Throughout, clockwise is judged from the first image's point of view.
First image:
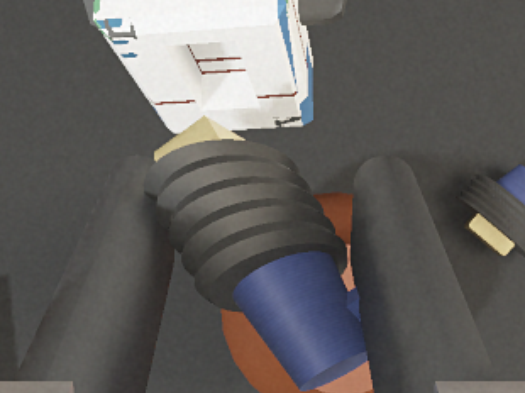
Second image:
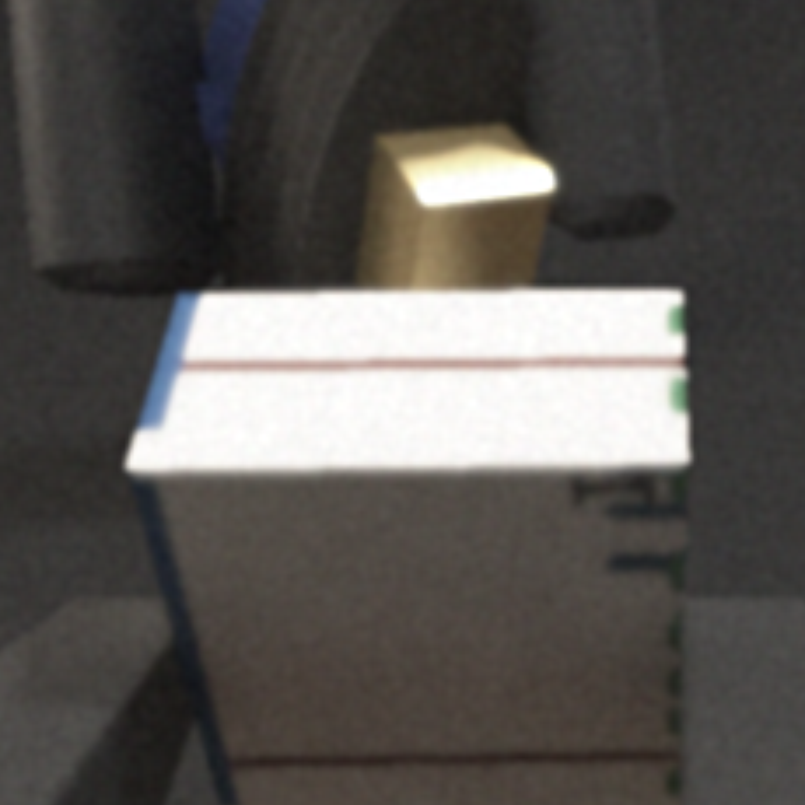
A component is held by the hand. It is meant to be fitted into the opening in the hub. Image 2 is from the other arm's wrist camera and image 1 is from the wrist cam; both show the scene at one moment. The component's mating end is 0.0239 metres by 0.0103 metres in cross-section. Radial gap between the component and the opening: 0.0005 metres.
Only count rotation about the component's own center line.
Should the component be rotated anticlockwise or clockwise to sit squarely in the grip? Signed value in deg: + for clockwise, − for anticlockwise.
23
